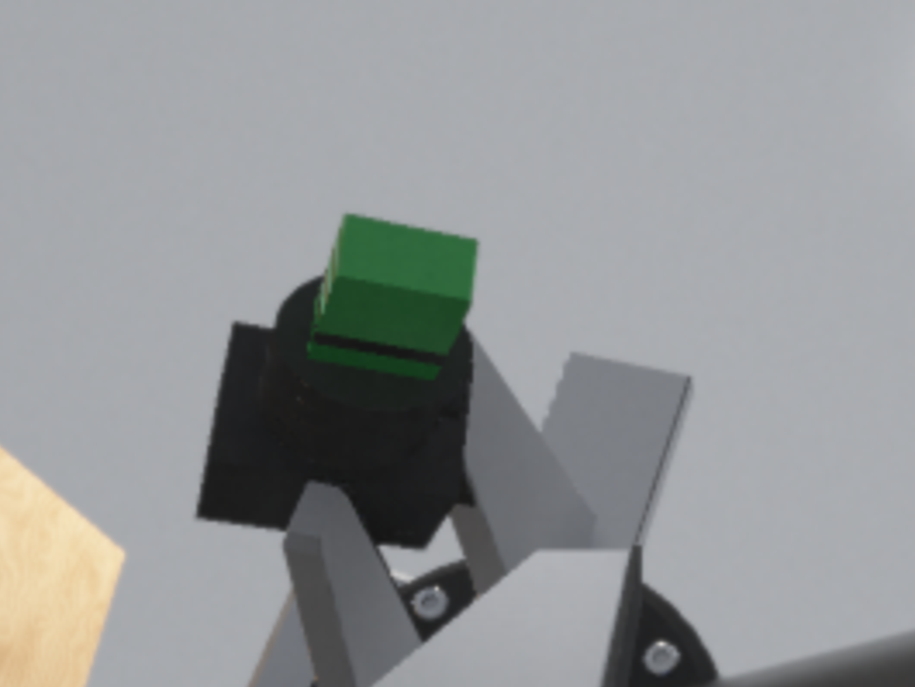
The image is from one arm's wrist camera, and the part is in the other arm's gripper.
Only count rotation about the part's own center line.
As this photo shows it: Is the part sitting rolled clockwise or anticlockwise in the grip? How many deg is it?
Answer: 14.5 deg anticlockwise
